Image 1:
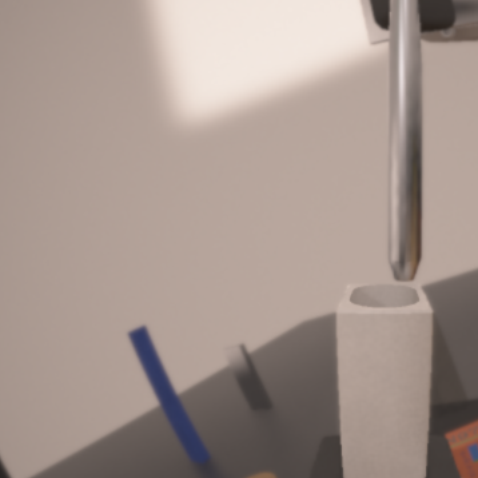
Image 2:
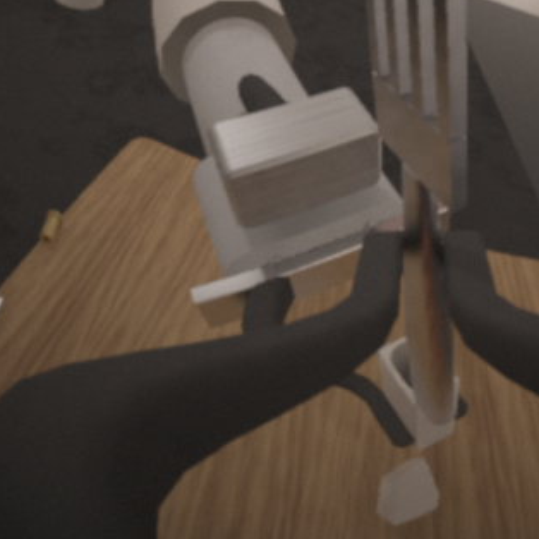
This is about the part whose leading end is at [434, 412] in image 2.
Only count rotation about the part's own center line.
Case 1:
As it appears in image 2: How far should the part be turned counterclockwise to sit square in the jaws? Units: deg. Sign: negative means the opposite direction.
-30

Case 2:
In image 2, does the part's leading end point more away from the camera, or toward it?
Away

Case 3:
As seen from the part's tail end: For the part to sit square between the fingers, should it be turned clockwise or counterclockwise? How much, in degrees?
Clockwise, 30°
